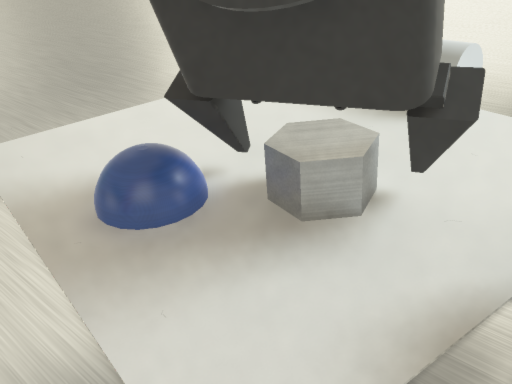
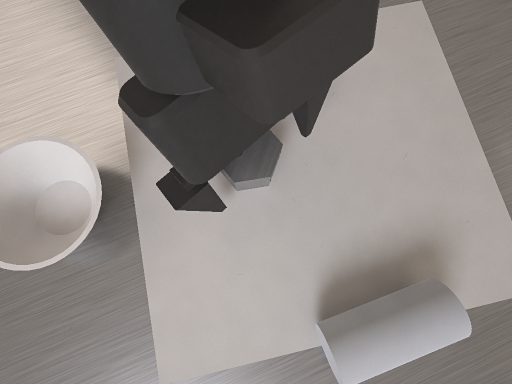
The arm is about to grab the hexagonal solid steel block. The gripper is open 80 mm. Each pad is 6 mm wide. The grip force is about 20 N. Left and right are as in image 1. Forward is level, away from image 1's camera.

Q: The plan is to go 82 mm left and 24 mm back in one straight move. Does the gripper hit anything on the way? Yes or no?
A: Yes
